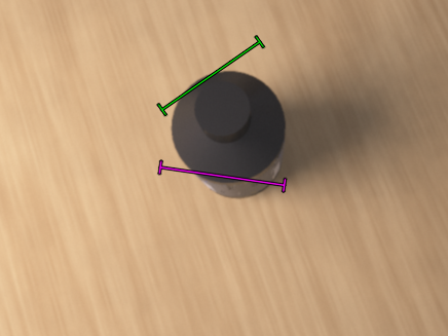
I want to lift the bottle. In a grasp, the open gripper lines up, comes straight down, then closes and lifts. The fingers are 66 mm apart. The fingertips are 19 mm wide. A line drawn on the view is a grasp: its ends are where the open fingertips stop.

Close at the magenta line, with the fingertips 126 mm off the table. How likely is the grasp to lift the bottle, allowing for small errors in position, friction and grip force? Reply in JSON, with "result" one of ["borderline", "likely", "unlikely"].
{"result": "unlikely"}
